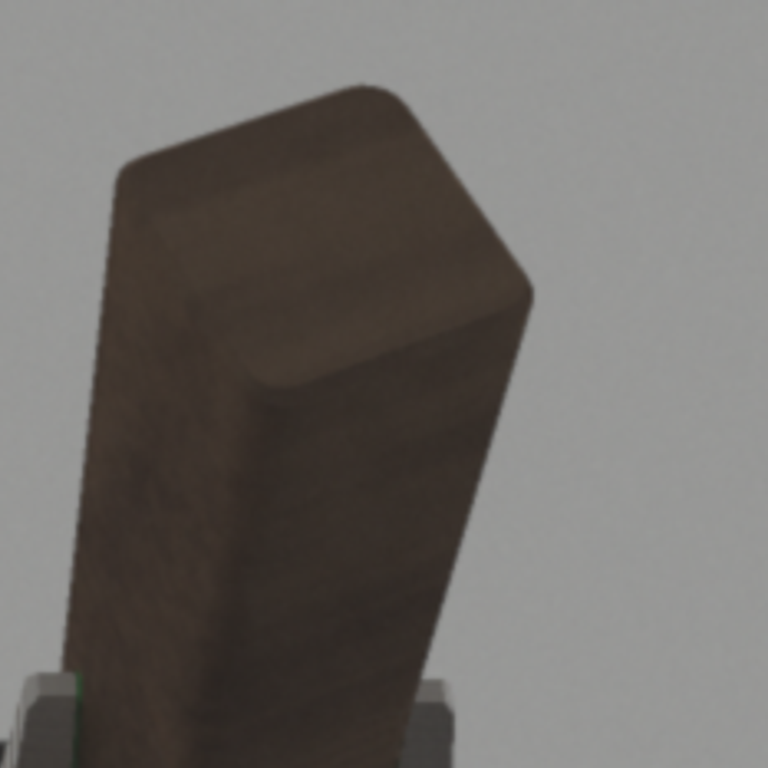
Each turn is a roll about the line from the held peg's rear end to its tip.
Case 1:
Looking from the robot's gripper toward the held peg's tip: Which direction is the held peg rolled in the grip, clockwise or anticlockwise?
Clockwise
